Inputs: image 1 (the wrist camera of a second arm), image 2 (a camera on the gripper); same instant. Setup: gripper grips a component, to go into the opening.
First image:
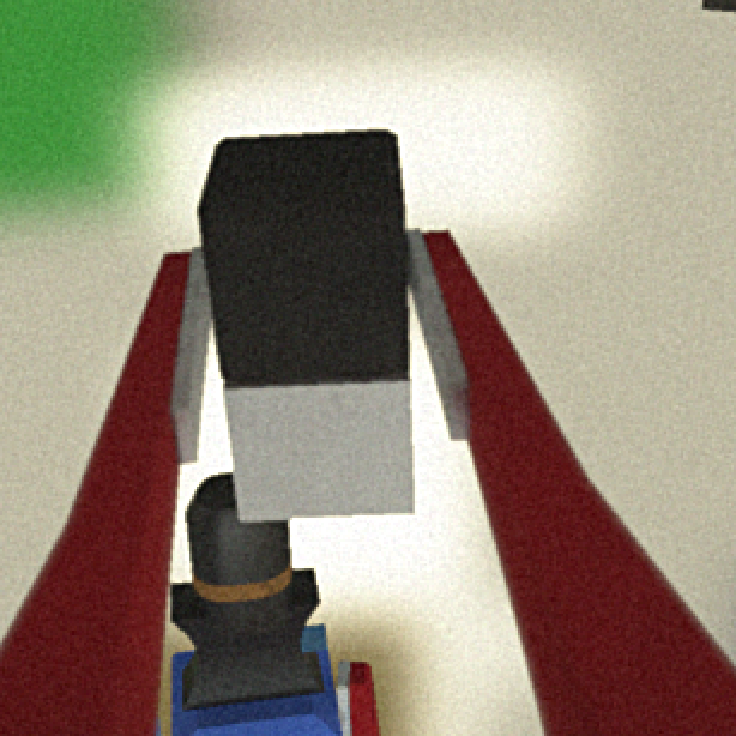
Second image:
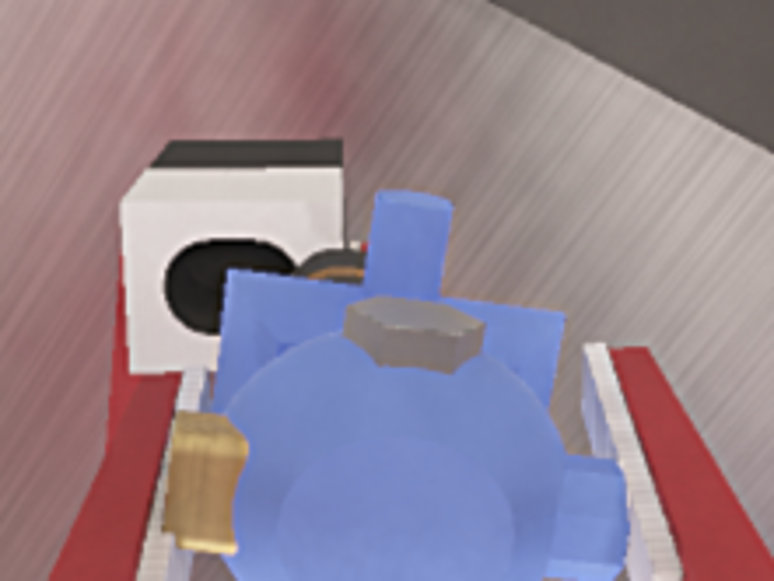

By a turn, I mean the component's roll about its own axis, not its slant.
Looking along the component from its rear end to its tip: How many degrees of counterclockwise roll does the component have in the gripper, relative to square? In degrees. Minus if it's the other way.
-11

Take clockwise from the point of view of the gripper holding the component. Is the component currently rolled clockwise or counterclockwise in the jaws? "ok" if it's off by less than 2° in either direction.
clockwise

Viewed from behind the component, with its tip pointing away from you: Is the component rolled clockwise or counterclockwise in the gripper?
clockwise
